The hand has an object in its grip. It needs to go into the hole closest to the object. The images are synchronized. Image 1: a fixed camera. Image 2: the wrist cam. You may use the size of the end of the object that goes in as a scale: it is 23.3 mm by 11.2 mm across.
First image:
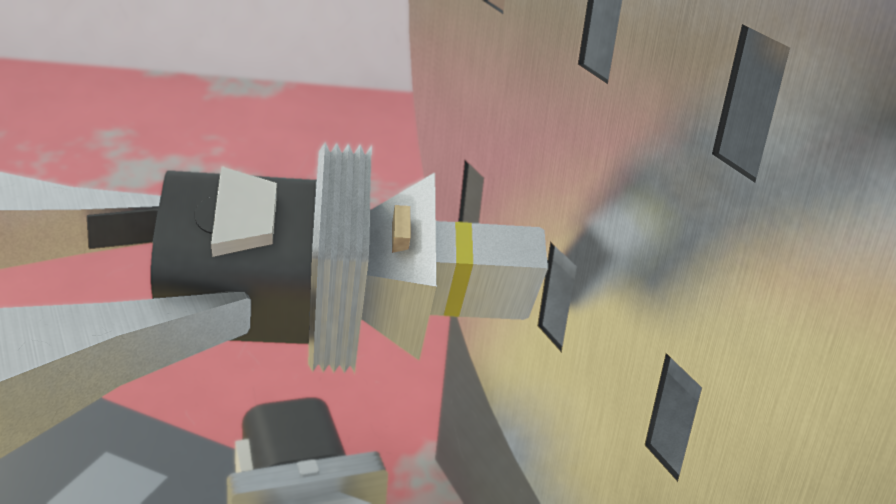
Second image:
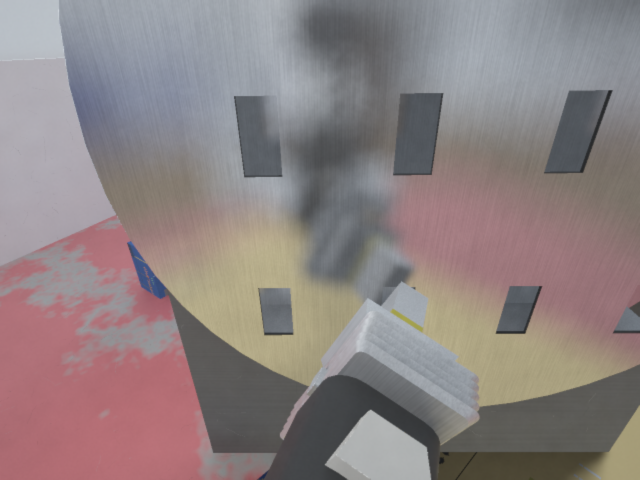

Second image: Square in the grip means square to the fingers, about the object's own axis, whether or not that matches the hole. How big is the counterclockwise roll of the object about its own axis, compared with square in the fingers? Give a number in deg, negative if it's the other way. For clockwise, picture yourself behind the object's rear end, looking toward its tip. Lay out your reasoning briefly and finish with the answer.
Across its tip, its midline runs from (385, 300) to (410, 316)
Square in the fingers, that would run from (384, 305) to (412, 311)
So it's rolled about 27° clockwise
So: -27
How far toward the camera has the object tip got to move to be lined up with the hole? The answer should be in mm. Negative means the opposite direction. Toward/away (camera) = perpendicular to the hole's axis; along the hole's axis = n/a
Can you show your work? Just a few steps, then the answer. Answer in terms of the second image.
The second image: tip at (397, 308), hole at (396, 311)
The first image: tip at (536, 275), hole at (555, 297)
Let g be the gap along the axis, d the offset away from the second image's camera, and s the offset to the right in the second image
s ≈ 0.9 mm
In the second image it looks -1.1 mm out along the axis: 0.67 g + 0.74 d = -1.1
In the first image it looks -6.1 mm across the axis (down is positive): 0.94 d + 0.34 s = -6.1
Solving: g = 5.9 mm, d = -6.8 mm
So: -6.8
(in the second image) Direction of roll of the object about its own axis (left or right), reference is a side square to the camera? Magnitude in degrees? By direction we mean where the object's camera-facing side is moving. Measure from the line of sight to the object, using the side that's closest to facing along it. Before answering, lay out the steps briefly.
Across its tip, its midline runs from (385, 300) to (410, 316)
Square to the camera, that would run from (384, 303) to (411, 312)
So it's rolled about 19° right
So: Right, 19 degrees
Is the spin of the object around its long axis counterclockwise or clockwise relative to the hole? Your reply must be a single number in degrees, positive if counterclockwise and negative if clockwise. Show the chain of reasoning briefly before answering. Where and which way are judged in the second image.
Across its tip, its midline runs from (385, 300) to (410, 316)
Matched to the hole, that would run from (384, 305) to (412, 311)
So it's rolled about 26° clockwise
So: -26
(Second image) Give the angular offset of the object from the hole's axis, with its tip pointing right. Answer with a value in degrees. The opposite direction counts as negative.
19
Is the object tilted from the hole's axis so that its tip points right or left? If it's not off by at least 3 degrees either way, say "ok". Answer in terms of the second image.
Right
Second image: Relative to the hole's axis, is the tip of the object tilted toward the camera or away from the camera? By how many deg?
Away, 7 degrees
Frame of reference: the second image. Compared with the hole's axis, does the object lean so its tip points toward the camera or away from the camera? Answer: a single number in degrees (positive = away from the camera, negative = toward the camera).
7
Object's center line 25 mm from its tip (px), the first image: (431, 269)
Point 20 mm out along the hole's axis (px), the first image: (482, 310)
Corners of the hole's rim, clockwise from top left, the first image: (550, 241), (576, 266), (561, 353), (537, 325)
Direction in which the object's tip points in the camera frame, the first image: [0.99, 0.06, 0.12]
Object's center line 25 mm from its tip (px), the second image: (384, 355)
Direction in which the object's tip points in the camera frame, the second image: [0.36, -0.44, 0.82]
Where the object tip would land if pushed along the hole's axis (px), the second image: (395, 298)
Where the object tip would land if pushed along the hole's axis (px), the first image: (557, 271)
